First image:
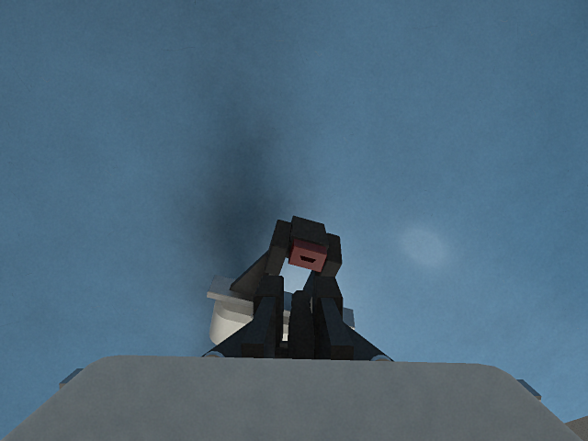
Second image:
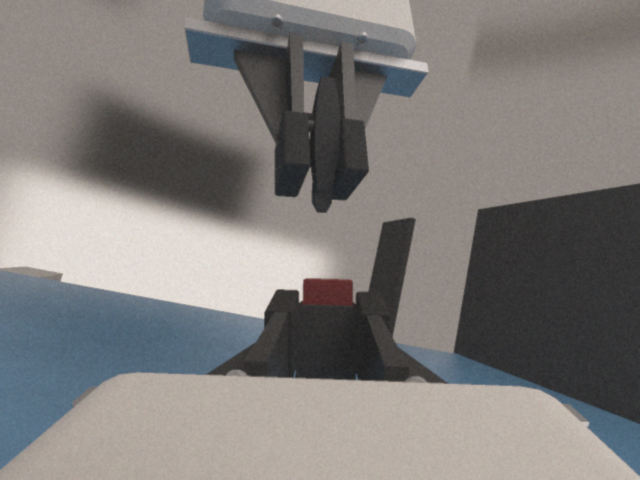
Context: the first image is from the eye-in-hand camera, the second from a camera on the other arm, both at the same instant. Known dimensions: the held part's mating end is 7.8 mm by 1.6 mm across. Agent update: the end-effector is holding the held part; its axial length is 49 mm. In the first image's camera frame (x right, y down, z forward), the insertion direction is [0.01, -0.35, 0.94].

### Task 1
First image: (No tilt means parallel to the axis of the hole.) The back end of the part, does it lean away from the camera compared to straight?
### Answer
Yes

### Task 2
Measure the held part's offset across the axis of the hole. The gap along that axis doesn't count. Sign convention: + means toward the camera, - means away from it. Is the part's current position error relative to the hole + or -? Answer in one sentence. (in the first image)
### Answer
The error is -.

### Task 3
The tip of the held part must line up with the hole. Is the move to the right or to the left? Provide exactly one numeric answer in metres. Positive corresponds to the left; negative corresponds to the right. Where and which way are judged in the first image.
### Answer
-0.0039

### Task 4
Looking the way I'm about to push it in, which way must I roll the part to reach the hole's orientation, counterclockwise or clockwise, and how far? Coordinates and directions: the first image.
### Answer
Clockwise, 16°.

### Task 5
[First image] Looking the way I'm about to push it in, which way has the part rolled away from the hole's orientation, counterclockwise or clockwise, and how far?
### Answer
Counterclockwise, 16°.
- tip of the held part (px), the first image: x=300, y=291
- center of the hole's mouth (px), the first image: x=307, y=259
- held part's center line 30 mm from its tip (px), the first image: x=300, y=345
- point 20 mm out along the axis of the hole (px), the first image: x=309, y=280
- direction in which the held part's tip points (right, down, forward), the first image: [0.02, -0.41, 0.91]
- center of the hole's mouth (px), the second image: x=327, y=278
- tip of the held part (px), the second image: x=321, y=212
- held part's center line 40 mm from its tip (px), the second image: x=325, y=104
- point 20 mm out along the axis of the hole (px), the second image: x=329, y=225
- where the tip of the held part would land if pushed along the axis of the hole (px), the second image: x=320, y=279
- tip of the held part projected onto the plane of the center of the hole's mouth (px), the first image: x=300, y=264

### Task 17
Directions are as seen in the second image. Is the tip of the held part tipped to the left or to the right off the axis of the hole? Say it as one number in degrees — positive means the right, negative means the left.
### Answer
0
